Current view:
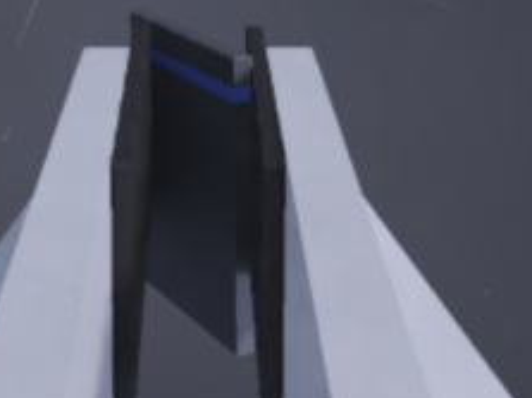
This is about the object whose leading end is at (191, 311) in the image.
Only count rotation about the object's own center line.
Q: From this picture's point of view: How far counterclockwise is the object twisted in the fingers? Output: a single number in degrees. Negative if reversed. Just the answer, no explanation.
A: 28
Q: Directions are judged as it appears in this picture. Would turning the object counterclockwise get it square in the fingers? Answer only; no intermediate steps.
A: no
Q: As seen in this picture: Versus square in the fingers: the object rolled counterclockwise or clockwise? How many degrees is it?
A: counterclockwise, 28°
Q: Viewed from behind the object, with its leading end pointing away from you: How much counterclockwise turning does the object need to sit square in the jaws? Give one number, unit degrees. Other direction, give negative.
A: -28
